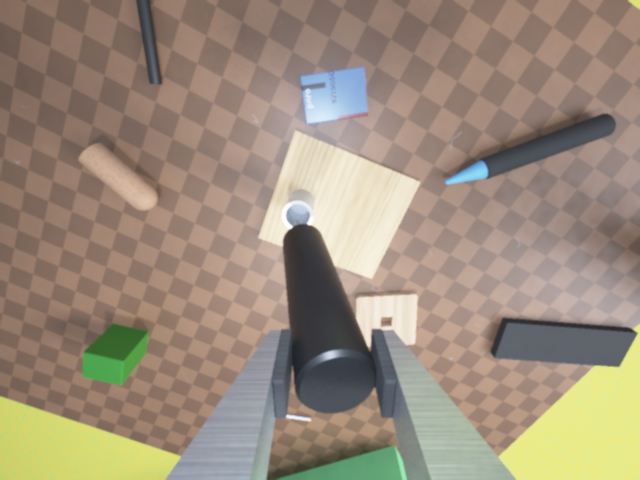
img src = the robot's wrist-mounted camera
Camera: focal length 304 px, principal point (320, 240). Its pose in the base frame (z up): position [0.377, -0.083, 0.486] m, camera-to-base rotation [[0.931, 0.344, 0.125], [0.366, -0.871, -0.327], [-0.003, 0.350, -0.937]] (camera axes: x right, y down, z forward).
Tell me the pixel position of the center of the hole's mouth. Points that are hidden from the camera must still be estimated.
(297, 216)

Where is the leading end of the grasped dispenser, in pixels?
(297, 221)

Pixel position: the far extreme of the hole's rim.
(294, 227)

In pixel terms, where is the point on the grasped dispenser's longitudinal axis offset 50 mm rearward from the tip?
(308, 265)

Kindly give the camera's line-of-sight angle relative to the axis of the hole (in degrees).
17°

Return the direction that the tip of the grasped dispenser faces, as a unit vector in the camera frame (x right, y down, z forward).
[-0.15, -0.39, 0.91]

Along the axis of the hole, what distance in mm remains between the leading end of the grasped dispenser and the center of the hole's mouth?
0 mm

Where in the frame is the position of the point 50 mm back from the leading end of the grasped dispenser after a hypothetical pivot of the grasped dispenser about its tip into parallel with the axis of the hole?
(288, 260)

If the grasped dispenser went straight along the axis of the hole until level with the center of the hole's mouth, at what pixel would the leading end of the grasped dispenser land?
(298, 221)

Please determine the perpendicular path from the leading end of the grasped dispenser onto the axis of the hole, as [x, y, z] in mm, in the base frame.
[-1.2, 2.8, 0.0]

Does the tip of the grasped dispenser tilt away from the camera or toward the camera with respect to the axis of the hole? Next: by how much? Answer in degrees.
0°

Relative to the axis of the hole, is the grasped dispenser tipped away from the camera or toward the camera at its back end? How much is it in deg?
0°

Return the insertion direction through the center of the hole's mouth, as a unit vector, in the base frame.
[0.00, 0.00, -1.00]

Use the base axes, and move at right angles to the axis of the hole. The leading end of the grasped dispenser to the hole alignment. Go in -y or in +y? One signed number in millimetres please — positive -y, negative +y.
-3

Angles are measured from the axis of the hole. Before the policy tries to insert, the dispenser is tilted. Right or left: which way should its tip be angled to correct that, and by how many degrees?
Right, 9 degrees

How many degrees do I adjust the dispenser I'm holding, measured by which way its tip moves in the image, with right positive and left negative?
9°

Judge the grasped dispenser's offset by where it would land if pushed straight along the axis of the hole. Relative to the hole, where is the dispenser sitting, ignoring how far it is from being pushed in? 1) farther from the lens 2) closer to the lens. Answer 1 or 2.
1

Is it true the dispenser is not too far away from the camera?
No

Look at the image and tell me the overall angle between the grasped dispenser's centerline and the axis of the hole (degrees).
9°
